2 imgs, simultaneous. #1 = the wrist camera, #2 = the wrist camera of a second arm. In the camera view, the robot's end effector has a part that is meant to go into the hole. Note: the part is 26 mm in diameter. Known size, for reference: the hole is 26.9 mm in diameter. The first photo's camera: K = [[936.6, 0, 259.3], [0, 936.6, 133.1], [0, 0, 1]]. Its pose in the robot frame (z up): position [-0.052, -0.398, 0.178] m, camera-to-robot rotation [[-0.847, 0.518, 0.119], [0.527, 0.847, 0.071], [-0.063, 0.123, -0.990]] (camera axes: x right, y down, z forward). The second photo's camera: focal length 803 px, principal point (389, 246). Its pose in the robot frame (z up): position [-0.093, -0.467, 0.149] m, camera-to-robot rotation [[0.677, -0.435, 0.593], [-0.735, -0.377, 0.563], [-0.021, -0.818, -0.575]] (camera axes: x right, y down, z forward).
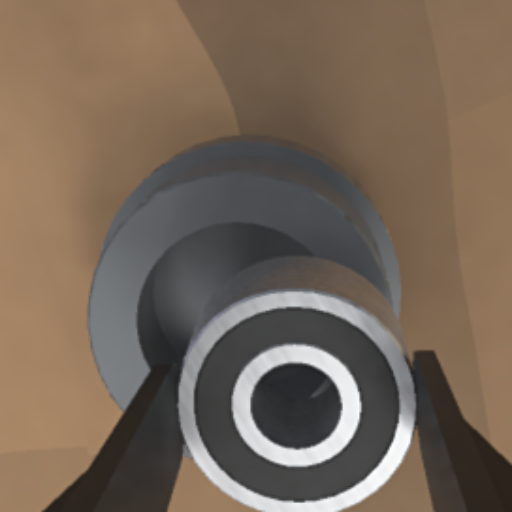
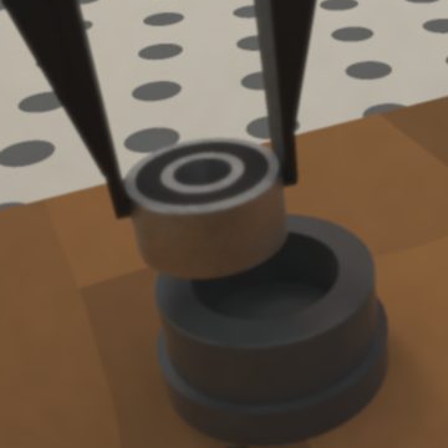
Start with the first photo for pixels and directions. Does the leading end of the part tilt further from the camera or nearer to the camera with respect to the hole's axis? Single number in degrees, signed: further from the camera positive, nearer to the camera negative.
-1.2

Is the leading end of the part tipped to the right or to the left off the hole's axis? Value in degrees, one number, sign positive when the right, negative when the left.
-0.4

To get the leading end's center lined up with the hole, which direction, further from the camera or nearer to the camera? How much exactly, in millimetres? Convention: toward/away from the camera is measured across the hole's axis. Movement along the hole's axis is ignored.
0 mm
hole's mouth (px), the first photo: (238, 323)
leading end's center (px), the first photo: (298, 360)
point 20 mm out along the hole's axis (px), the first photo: (223, 383)
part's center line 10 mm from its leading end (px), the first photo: (296, 395)
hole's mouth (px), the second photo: (265, 272)
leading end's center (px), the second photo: (214, 235)
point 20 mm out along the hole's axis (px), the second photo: (252, 177)
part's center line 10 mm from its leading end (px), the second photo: (205, 185)
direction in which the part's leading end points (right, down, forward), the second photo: [0.03, 0.83, 0.56]
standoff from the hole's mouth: 9 mm
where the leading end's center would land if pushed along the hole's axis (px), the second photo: (221, 275)
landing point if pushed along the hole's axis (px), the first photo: (299, 335)
